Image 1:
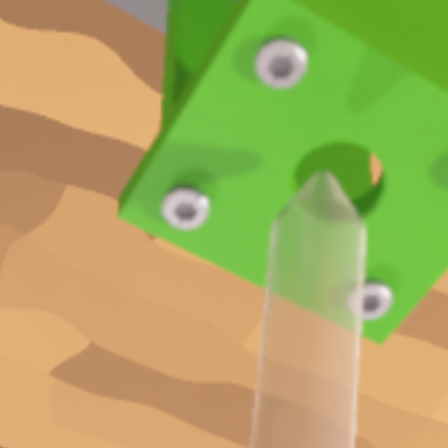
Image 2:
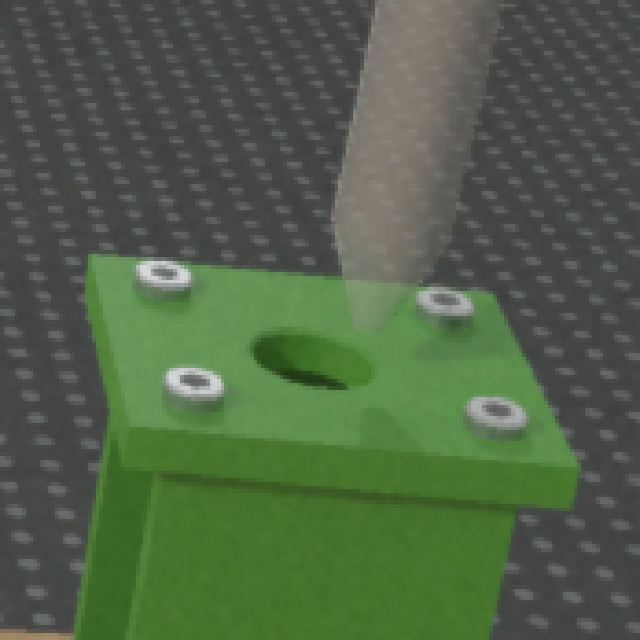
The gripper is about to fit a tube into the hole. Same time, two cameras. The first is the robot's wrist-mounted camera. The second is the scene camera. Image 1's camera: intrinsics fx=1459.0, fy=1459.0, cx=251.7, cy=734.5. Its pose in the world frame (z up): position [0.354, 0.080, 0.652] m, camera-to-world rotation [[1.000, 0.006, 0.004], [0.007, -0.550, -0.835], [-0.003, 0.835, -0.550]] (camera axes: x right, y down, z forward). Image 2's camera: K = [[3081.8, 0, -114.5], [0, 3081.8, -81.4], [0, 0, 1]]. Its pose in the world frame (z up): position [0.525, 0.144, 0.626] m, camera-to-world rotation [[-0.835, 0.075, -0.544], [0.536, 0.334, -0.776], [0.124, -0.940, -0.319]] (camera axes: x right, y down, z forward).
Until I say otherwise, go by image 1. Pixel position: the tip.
x=322, y=180
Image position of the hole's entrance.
x=338, y=185
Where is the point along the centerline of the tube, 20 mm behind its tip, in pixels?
x=312, y=318
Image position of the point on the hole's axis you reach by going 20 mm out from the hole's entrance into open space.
x=344, y=312
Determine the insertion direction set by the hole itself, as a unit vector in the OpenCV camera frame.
[0.00, -0.84, 0.55]
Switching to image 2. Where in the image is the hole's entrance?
x=313, y=358
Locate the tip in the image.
x=368, y=327
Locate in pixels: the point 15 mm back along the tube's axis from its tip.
x=407, y=151
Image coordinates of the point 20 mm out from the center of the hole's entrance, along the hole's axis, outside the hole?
x=356, y=129
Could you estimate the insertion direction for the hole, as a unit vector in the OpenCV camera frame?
[-0.12, 0.94, 0.32]
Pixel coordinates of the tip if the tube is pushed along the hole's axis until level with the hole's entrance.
x=359, y=373
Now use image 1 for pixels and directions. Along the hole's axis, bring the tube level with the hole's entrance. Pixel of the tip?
x=321, y=156
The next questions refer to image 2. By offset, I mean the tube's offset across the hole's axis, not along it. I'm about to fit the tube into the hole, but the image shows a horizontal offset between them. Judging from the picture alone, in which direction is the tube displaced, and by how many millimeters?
Right, 3.8 mm.
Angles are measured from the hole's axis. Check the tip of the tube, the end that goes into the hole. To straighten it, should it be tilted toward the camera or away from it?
Away from it
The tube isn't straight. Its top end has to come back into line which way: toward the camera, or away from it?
toward
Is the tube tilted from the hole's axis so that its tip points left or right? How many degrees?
1° left
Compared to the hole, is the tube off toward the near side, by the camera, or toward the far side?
Toward the near side, 1.1 mm.
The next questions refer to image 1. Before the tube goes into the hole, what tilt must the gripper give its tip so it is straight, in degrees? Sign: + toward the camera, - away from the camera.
-2°
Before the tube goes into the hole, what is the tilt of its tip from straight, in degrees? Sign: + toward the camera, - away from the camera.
+2°
